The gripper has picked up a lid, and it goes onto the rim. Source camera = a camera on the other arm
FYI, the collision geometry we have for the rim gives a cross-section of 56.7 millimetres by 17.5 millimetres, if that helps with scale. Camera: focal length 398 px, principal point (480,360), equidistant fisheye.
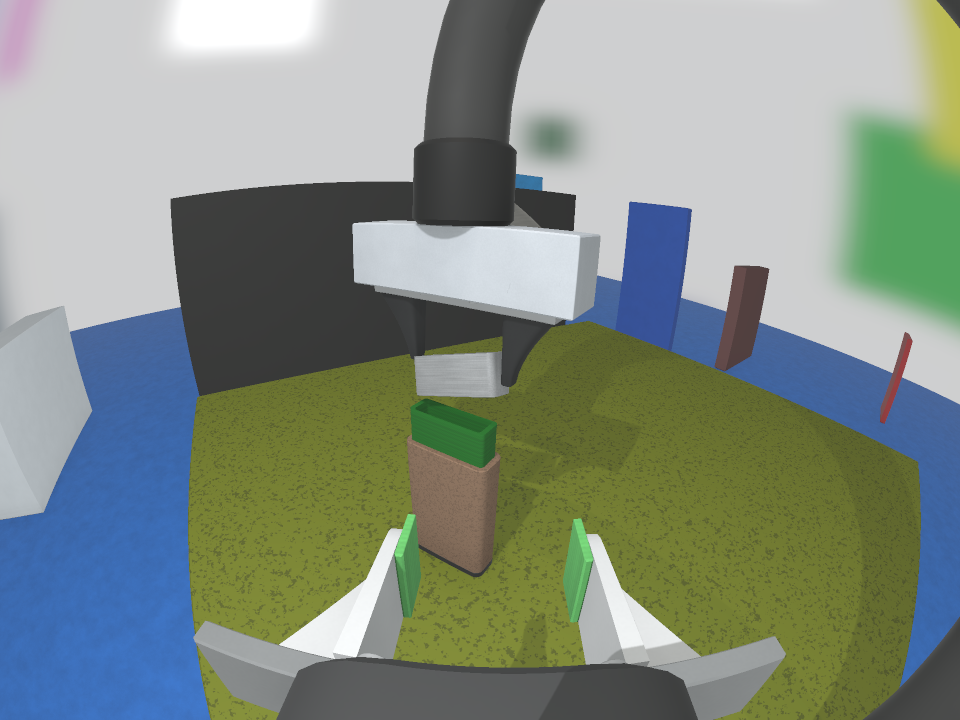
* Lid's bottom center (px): (461,394)
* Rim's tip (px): (452,415)
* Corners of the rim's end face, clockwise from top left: (408,407), (425,397), (498,422), (483,435)
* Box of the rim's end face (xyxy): [408, 397, 498, 435]
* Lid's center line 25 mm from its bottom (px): (458,354)
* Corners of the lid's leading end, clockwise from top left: (414,395), (434,391), (511,392), (494,397)
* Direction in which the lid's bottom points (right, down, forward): [0.06, 1.00, 0.04]
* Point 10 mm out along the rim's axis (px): (452,401)
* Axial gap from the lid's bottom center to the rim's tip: 11.2 mm
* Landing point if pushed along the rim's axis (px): (461,409)
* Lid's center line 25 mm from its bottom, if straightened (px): (461,357)
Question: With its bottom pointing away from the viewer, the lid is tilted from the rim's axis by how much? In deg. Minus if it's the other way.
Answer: -19.8
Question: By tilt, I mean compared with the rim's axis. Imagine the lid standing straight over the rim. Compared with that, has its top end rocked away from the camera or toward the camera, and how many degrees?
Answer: Away from the camera, 19.8 degrees.
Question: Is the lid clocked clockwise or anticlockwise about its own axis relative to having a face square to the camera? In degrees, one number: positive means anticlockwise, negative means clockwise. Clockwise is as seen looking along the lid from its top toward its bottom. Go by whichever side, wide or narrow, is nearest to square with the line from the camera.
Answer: -35.2
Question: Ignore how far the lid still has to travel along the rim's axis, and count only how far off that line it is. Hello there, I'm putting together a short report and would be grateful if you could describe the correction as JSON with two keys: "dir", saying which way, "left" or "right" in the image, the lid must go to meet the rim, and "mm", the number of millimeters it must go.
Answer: {"dir": "left", "mm": 5.6}
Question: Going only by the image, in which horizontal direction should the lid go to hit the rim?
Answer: Leftward
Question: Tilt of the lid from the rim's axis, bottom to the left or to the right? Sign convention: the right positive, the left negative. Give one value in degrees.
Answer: 4.4
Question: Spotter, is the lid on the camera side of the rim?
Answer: No
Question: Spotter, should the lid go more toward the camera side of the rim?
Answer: Yes
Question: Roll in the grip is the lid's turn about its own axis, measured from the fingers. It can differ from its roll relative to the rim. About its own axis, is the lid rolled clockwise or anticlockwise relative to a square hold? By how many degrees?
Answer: Clockwise, 1.8°
